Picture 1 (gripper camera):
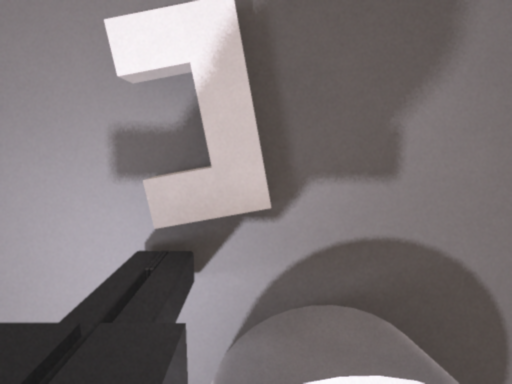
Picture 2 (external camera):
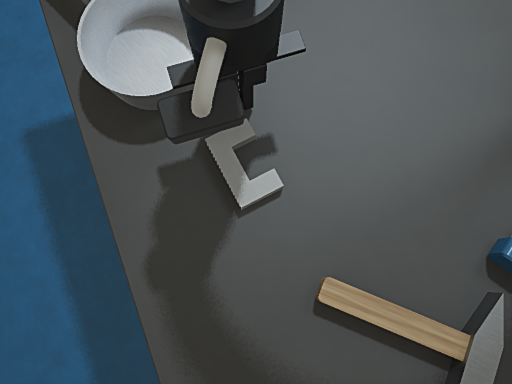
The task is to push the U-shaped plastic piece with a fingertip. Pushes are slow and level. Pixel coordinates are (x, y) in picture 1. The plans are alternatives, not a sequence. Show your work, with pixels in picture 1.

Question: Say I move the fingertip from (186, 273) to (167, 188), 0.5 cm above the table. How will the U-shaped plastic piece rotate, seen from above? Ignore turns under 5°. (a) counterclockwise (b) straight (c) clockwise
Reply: Center of mass: (205, 117)
Looking along the push, its line passes 2.3 cm left of the center of mass.
Pushing on the left turns it clockwise.
Answer: c

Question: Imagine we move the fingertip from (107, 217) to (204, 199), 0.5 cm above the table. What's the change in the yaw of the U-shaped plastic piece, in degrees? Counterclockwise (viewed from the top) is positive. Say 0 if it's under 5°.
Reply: Center of mass: (205, 117)
Looking along the push, its line passes 3.5 cm right of the center of mass.
Pushing on the right turns it counterclockwise.
Answer: 29

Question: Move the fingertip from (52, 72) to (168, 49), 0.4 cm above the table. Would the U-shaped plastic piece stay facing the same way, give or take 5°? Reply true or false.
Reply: Center of mass: (205, 117)
Looking along the push, its line passes 3.1 cm left of the center of mass.
Pushing on the left turns it clockwise.
Answer: false

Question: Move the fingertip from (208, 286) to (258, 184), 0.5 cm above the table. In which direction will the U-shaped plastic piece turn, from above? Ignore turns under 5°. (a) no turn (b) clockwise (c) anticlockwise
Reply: Center of mass: (205, 117)
Looking along the push, its line passes 3.3 cm right of the center of mass.
Pushing on the right turns it counterclockwise.
Answer: c

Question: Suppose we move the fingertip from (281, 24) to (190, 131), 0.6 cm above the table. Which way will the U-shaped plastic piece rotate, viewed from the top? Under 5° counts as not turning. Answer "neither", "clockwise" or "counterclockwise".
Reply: Center of mass: (205, 117)
Looking along the push, its line passes 0.1 cm right of the center of mass.
The fingertip meets that side 38° from head-on, so it slides along it, and the force ends up right of the center of mass.
That turns it counterclockwise.
Answer: counterclockwise
